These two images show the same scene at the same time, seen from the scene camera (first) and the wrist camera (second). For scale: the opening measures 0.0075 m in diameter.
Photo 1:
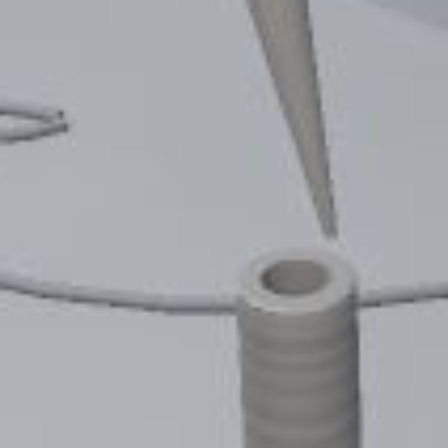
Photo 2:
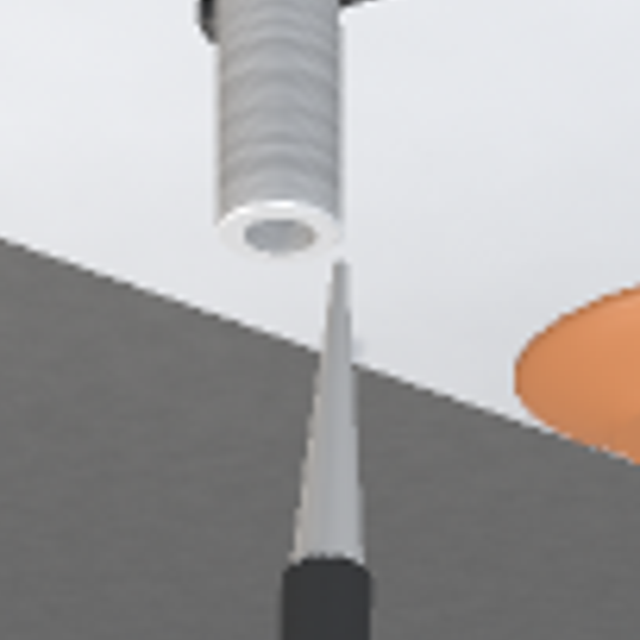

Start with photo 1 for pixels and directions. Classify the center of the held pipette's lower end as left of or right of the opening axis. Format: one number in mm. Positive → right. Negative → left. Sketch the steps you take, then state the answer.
Leading end at (331, 235), opening at (296, 277)
Gap along the axis ≈ 1.8 mm
Pushed straight in, it lands at (331, 249)
Its miss has a component of 36.7 px right
Scale that way ≈ 9.42 px/mm
Offset = 36.7 / 9.42 = 3.9 mm
Final answer: 3.9

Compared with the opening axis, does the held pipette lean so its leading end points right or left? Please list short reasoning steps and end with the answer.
Leading end at (331, 235)
20 mm back along its center line: (294, 71)
If it were straight, that would be at (325, 67)
The difference has a component of 31.4 px left
At about 9.63 px/mm, that's 31.4 / 9.63 = 3.3 mm
Its rear end leans asin(3.3 / 20) = 9° that way, so its leading end points right
Final answer: right

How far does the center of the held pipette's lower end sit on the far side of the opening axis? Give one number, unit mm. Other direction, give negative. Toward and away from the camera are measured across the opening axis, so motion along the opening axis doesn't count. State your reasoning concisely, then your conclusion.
Photo 1: leading end at (331, 235), opening at (296, 277)
Photo 2: leading end at (340, 264), opening at (280, 236)
Let g be the gap along the axis, d the offset away from photo 1's camera, and s the offset to the right in photo 1
s ≈ 3.9 mm
In photo 1 it looks 4.3 mm out along the axis: 0.85 g + 0.52 d = 4.3
In photo 2 it looks 6.2 mm across the axis (right is positive): 0.97 d + 0.26 s = 6.2
Solving: g = 1.8 mm, d = 5.3 mm
Final answer: 5.3
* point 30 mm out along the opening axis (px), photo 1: (285, 21)
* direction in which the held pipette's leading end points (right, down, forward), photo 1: [0.20, 0.87, 0.45]
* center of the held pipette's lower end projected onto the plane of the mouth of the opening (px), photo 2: (340, 247)
